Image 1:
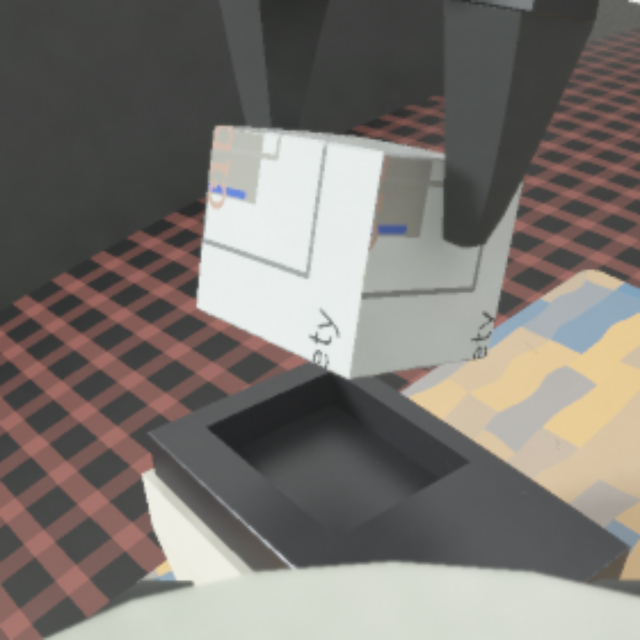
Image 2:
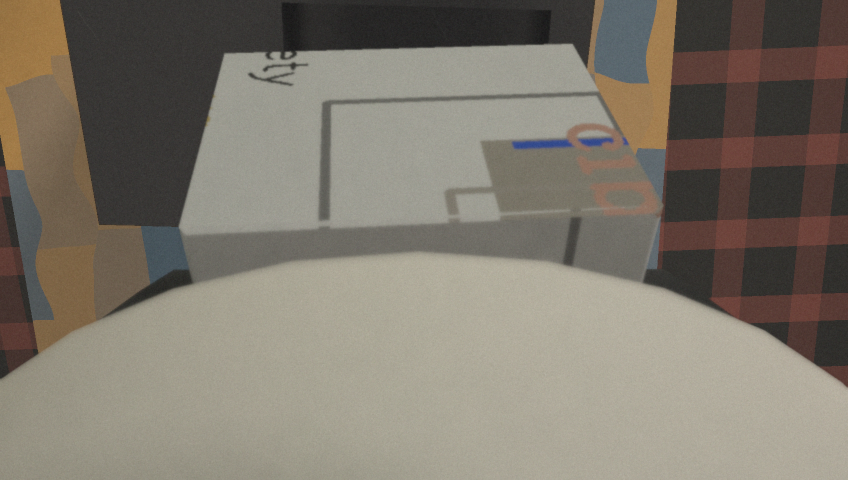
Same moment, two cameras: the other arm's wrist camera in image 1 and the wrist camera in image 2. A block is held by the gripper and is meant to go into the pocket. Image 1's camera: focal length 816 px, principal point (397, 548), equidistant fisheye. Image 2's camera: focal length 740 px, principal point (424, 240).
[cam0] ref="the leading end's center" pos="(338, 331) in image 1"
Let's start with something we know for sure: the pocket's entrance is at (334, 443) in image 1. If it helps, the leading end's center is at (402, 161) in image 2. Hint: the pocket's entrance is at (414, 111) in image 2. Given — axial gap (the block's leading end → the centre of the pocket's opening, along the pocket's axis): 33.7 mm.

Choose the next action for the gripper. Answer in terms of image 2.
Swing the block's rear end 7° to the left and 14° nearer to the camera, pivoting on its leading end. Move the block 1.4 mm to the right. Then push it straight in.
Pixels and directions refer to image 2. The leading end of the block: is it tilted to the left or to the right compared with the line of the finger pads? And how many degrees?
Left, 5°
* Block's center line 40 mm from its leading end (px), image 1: (363, 162)
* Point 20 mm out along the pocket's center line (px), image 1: (334, 378)
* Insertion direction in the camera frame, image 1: [-0.05, 0.71, 0.70]
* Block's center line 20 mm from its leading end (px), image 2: (410, 232)
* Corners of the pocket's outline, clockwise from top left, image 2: (281, 2), (551, 10), (532, 207), (291, 200)
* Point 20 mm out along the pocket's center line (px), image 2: (412, 138)
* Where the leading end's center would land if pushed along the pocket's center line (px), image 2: (407, 110)
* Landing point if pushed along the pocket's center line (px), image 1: (337, 445)
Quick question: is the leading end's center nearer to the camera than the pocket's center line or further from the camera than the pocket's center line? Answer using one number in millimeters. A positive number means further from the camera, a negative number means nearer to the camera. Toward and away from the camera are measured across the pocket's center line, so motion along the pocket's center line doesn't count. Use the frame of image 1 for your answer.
-1.1
